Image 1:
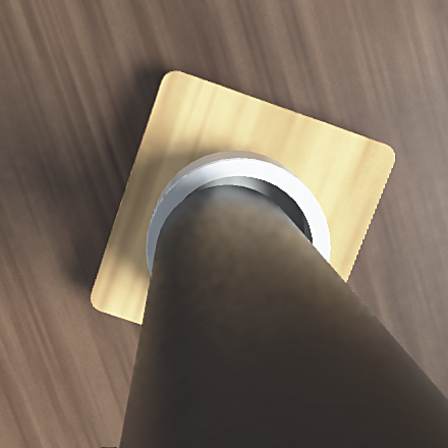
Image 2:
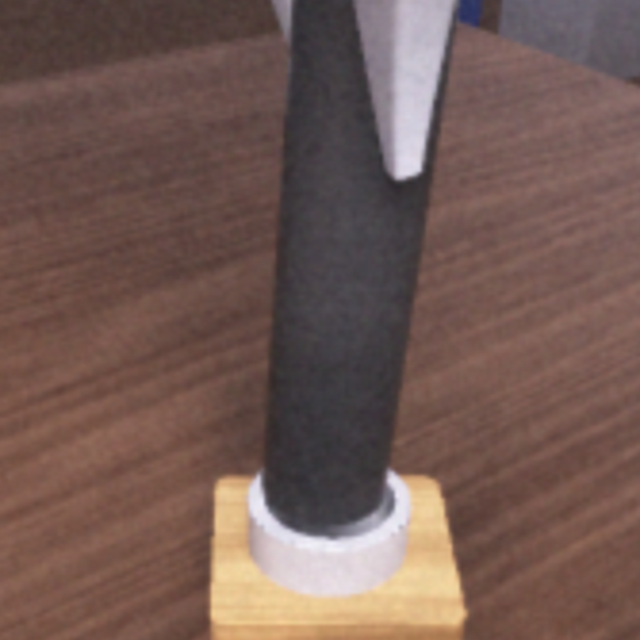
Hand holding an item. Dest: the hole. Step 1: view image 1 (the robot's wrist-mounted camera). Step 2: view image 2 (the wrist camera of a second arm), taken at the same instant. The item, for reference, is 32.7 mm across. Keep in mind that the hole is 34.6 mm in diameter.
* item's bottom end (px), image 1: [227, 256]
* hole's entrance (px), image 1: [238, 250]
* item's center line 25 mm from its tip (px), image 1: [235, 284]
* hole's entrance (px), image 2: [329, 497]
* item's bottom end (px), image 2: [323, 485]
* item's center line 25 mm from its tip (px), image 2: [332, 406]
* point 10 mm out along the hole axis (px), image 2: [331, 466]
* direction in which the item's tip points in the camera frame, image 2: [-0.10, 0.78, 0.62]
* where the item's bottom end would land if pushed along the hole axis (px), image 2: [323, 492]
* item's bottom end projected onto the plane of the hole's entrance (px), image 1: [227, 253]
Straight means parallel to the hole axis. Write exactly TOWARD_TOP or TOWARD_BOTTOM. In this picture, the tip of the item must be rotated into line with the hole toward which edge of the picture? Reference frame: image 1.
TOWARD_TOP
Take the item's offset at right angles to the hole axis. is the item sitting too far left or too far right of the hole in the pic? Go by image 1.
too far left
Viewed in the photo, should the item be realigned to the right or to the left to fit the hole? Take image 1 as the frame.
Right
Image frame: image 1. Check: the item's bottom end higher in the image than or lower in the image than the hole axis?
lower
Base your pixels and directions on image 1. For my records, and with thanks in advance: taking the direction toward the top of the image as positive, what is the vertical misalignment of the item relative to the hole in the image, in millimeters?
-0.8 mm
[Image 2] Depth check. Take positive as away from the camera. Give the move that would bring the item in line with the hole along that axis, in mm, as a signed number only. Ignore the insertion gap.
-2.0
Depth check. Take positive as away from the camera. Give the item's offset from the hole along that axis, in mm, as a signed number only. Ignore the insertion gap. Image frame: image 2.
+2.0
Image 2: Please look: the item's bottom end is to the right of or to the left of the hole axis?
left
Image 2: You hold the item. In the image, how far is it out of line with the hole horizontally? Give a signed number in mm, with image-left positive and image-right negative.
+1.8 mm
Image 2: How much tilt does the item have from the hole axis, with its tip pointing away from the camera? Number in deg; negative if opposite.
1
